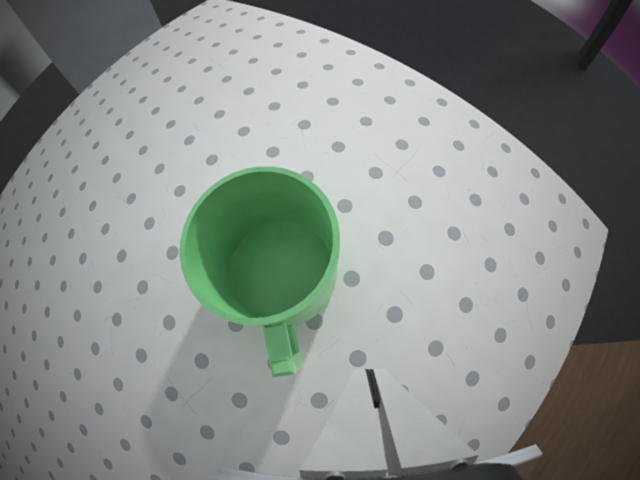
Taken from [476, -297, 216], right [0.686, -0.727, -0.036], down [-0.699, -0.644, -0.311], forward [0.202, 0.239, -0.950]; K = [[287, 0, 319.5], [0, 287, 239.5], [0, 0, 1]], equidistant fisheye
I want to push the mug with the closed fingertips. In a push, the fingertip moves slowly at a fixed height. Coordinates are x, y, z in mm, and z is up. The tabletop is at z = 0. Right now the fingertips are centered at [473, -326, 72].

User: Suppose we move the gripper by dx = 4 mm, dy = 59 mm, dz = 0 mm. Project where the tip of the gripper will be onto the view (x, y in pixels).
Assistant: [287, 286]

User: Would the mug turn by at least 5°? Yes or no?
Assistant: No

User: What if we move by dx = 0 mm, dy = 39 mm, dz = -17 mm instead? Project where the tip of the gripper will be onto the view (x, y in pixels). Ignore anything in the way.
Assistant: [312, 320]

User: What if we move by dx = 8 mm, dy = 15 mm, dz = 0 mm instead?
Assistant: [357, 340]

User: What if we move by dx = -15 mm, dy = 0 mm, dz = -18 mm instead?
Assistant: [345, 387]

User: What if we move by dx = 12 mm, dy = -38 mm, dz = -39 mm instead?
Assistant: [416, 386]

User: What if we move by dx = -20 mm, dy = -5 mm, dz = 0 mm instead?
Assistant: [348, 407]

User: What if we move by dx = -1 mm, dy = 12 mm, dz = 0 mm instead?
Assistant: [349, 358]

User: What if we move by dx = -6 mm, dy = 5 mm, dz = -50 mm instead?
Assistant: [347, 364]

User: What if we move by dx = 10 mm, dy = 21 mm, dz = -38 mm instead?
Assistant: [347, 329]
